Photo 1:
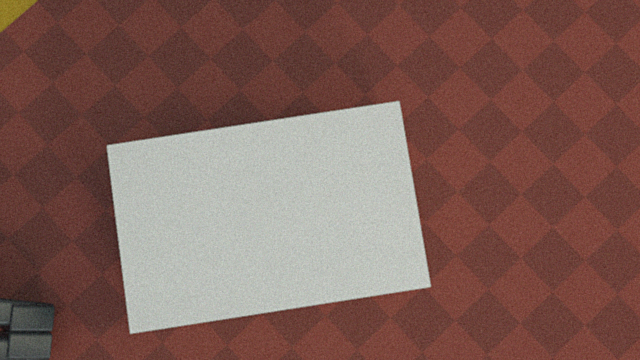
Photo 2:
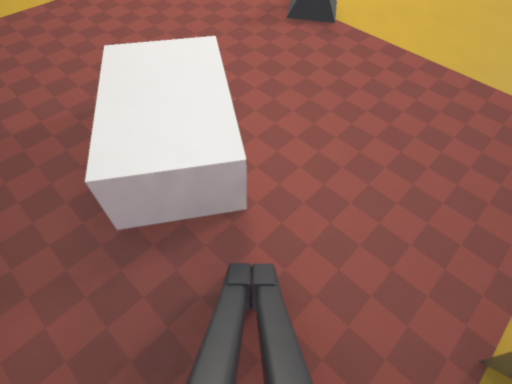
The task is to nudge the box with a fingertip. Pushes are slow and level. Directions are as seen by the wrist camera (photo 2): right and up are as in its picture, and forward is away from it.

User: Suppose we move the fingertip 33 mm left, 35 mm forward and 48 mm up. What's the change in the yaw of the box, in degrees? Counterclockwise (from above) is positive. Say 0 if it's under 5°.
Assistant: 0

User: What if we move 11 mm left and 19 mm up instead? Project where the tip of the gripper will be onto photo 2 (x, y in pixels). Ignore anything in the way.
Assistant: (229, 236)
